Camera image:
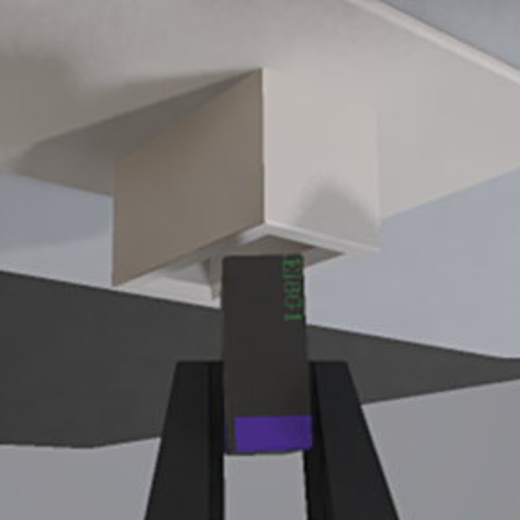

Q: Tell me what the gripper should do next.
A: Tilt the gripped block's tail end 3° towards the camera, pivoting on its leading end. Twist it 36° clockwise, as seen from its tail end. Move the gripped block 3.1 mm left and 20.5 mm away from the camera. Then guide it straight in.
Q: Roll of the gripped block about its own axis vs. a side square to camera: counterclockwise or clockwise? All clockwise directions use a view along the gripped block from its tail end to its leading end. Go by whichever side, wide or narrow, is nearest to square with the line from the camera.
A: clockwise
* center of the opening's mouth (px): x=236, y=271
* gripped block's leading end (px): x=256, y=280
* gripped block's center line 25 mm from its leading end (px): x=262, y=449
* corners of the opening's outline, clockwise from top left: x=154, y=286, x=270, y=239, x=329, y=254, x=209, y=296
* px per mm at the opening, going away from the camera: 1.6
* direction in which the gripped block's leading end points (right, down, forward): [-0.03, -0.99, 0.14]
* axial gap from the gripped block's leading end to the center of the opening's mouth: 7.5 mm
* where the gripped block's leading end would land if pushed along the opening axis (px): x=255, y=232
